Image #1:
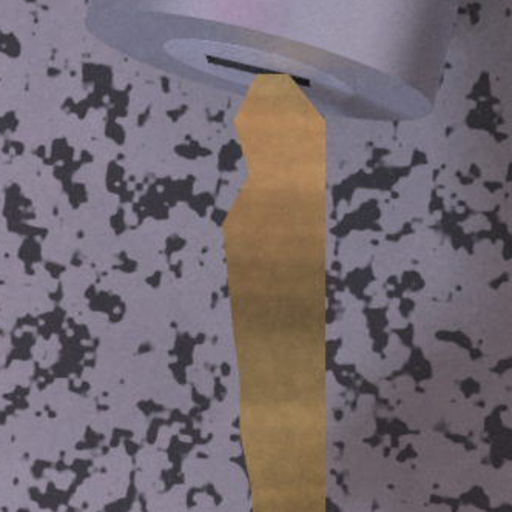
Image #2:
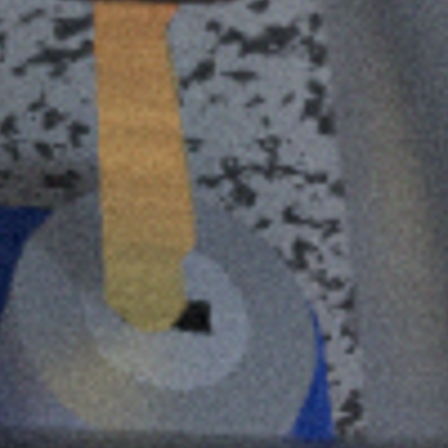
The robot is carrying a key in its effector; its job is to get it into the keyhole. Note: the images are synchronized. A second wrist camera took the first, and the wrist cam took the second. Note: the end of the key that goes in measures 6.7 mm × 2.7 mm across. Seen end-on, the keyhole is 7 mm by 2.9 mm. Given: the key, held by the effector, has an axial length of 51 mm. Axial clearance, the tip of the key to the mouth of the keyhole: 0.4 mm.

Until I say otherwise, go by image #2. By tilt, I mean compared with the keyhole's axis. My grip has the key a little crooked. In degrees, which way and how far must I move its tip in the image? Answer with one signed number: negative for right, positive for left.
13°
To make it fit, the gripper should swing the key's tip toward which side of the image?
Left
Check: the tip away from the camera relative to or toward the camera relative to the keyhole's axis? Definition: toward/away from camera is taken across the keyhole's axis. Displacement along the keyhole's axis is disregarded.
Toward
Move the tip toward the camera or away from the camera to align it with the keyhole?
Away
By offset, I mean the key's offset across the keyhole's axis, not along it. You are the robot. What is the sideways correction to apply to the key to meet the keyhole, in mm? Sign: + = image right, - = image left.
+0.8 mm
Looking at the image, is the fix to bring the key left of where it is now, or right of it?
The fix is to bring it right.
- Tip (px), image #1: [272, 77]
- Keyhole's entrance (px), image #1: [258, 70]
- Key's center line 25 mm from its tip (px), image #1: [272, 466]
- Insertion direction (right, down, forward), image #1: [0.24, -0.97, 0.00]
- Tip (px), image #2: [153, 316]
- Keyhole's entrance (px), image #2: [165, 311]
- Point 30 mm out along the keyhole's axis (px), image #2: [269, 18]
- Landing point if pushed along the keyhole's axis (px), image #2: [152, 319]
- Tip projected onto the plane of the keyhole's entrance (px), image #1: [273, 71]
